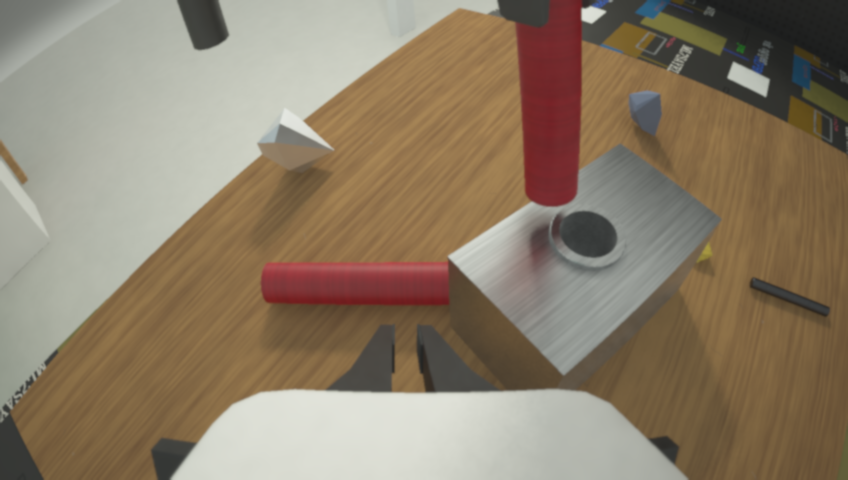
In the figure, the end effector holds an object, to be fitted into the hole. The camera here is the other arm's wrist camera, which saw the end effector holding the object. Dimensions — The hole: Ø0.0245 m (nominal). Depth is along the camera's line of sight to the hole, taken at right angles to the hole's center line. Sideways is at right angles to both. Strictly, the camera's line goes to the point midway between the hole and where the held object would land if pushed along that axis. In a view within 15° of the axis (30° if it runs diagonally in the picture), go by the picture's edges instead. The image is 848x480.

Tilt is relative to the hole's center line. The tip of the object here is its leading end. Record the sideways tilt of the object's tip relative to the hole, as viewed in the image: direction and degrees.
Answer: Right, 8.1°

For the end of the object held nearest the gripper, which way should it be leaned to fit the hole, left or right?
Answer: right

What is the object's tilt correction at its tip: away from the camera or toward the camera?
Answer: The tip needs 4.4° away from the camera.

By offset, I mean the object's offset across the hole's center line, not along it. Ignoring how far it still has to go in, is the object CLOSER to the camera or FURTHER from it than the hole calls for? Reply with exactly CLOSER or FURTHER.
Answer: FURTHER

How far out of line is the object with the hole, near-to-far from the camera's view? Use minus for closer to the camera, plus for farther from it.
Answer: +8.4 mm

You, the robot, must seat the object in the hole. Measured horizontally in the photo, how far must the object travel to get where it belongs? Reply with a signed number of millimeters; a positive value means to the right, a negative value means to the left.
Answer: +19.3 mm

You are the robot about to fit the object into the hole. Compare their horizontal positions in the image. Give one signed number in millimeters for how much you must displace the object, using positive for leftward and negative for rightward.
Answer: -19.3 mm

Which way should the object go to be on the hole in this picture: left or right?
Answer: right
